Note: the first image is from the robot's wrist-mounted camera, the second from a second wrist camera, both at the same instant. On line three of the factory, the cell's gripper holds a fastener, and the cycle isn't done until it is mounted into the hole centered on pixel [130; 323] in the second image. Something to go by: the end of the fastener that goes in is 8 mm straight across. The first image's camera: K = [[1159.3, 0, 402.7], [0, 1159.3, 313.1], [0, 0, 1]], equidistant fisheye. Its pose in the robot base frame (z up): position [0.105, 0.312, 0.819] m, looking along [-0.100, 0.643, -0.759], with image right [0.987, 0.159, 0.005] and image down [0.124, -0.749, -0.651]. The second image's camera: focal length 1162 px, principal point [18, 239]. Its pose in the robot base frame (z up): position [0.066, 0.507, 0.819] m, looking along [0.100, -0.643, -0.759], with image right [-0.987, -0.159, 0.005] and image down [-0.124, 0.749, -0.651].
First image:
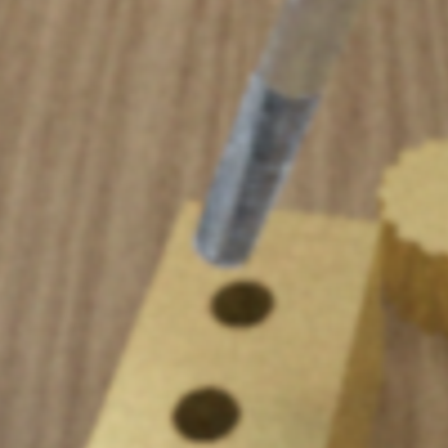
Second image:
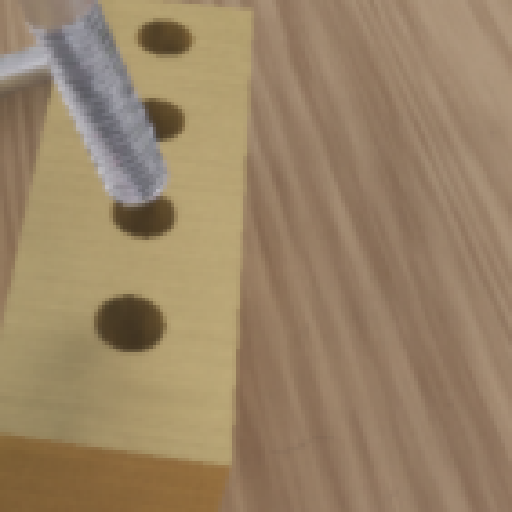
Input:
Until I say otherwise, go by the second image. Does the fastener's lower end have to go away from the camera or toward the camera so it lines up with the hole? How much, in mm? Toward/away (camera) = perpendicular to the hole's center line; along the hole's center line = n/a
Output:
toward, 7.2 mm
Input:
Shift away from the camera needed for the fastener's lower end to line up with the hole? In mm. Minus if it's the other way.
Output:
-7.2
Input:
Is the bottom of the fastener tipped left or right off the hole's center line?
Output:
right
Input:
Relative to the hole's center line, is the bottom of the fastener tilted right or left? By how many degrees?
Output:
right, 21 deg
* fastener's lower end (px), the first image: [221, 247]
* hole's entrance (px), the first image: [242, 303]
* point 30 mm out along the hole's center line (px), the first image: [218, 144]
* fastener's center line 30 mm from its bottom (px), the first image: [294, 68]
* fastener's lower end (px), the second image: [138, 182]
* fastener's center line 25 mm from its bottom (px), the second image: [72, 33]
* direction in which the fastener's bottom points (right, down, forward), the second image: [0.36, 0.61, 0.71]
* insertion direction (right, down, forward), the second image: [-0.01, 0.65, 0.76]
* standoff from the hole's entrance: 19.2 mm
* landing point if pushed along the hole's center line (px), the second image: [126, 279]
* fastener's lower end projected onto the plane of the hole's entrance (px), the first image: [237, 343]
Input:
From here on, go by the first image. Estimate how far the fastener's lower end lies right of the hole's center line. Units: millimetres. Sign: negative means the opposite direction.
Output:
-1.5
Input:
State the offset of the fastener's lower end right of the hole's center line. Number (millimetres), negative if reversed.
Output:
-1.5
